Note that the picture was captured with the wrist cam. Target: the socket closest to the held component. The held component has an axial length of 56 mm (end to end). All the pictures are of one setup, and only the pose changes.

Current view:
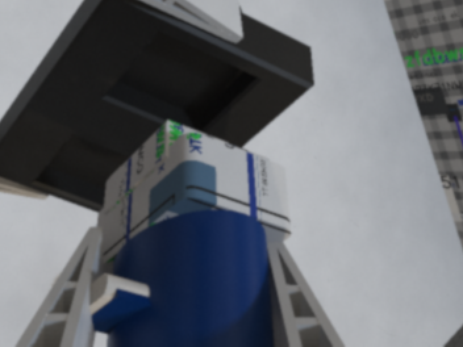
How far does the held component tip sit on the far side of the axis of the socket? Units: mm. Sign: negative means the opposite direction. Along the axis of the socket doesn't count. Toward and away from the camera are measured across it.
-2

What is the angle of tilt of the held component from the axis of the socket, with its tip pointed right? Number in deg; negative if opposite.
-3

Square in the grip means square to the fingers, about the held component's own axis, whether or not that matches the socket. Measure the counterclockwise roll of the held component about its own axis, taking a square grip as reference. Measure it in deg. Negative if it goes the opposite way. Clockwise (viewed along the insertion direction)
-32

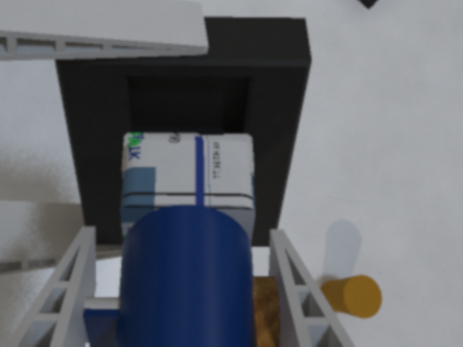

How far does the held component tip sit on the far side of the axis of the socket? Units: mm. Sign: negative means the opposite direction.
0

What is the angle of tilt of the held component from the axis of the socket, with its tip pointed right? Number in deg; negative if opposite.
0

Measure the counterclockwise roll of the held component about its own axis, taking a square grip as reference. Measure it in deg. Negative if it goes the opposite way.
0
